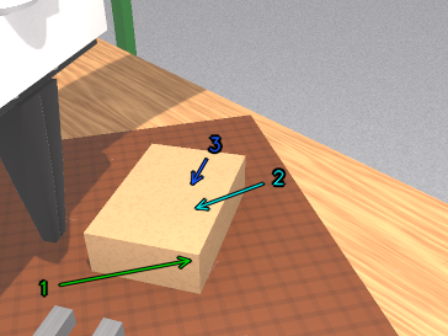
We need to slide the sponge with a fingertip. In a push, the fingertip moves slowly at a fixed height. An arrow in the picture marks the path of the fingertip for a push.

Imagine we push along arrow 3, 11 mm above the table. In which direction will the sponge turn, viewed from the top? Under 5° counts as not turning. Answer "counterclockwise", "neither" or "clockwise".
neither
